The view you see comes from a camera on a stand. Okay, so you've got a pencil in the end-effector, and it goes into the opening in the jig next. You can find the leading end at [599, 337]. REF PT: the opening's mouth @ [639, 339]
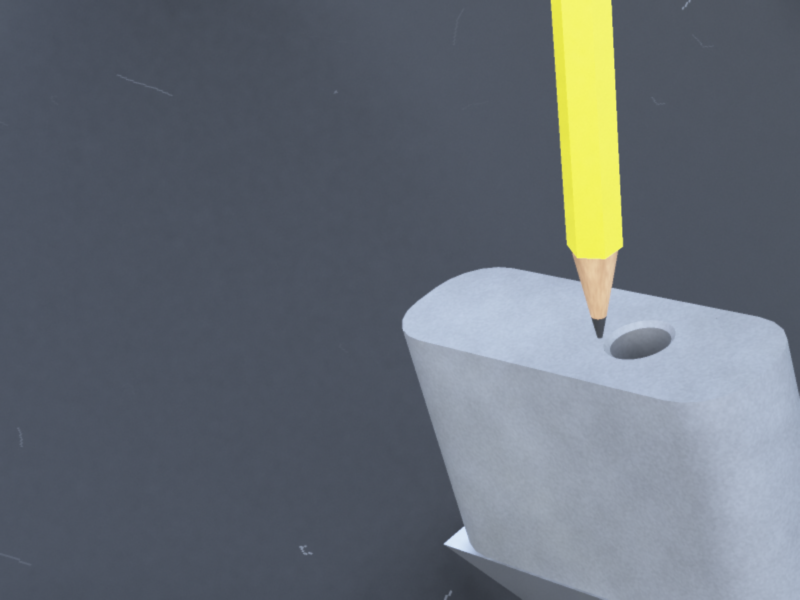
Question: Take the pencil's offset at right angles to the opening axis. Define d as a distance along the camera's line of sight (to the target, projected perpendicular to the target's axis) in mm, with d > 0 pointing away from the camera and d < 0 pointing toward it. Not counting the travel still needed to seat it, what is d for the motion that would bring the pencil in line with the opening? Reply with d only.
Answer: 15.1
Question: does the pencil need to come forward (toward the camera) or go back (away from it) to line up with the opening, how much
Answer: back, 15.1 mm
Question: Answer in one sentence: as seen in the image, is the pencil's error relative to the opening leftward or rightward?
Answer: Its error is leftward.
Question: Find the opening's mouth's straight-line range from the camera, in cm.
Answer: 37.6 cm
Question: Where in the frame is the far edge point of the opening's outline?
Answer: [635, 324]
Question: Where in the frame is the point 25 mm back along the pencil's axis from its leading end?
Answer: [593, 220]
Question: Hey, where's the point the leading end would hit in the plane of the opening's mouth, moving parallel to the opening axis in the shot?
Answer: [613, 387]
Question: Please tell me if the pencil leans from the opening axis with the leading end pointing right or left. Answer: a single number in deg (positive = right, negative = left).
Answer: -9
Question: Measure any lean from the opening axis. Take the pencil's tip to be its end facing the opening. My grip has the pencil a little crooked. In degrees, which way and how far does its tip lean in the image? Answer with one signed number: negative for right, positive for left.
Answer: 9°
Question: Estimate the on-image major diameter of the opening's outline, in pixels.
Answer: 62
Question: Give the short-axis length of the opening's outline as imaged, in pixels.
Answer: 31
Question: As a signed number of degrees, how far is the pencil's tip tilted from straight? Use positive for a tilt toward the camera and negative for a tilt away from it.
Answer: -5°
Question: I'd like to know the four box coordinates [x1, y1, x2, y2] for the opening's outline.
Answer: [608, 323, 670, 356]
